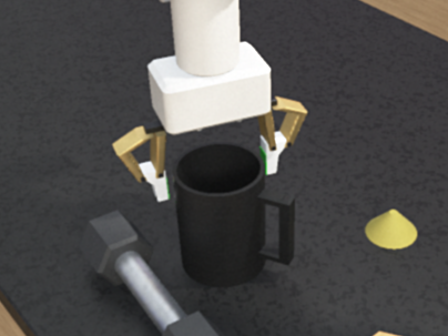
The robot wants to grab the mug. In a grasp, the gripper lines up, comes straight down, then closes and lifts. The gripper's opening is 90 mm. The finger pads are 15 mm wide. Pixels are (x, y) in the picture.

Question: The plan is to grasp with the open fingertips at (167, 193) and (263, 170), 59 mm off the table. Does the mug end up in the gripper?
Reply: No.
